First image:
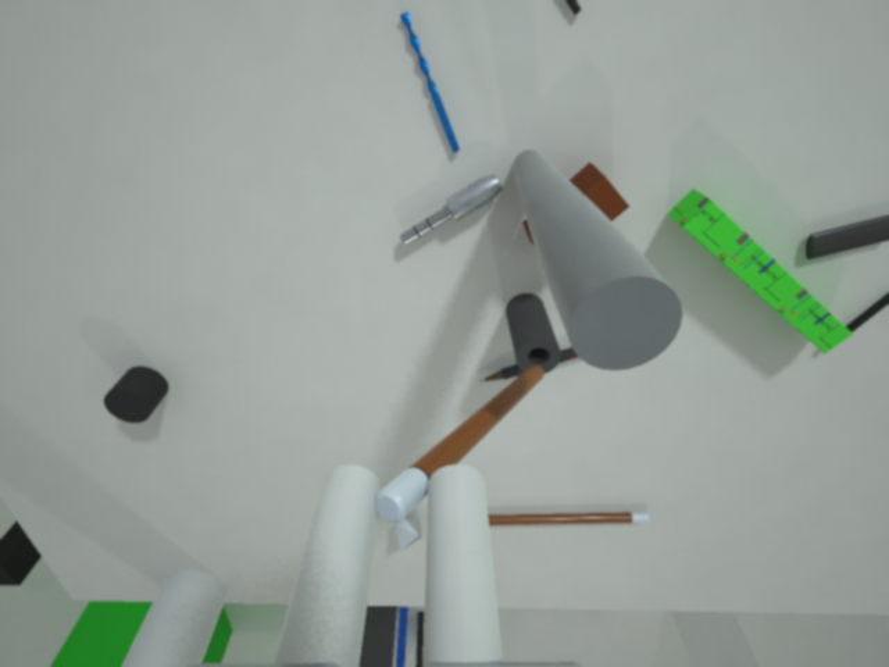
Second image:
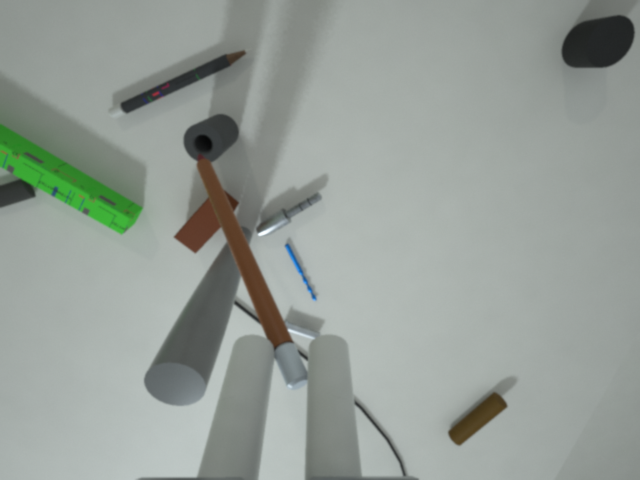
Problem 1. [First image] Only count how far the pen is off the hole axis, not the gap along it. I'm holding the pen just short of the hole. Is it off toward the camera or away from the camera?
It's off toward the camera.

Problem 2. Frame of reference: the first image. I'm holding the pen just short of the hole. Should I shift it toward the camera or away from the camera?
I should shift it away from the camera.

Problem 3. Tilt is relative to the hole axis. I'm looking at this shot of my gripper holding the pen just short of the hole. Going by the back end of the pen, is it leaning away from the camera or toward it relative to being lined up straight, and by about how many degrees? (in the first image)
Toward the camera, 29°

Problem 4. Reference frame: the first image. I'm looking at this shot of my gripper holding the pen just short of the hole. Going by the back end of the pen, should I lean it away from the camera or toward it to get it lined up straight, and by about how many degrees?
Away from the camera, 29°

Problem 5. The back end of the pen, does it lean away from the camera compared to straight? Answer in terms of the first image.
No

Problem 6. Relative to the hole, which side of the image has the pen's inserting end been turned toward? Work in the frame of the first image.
Right
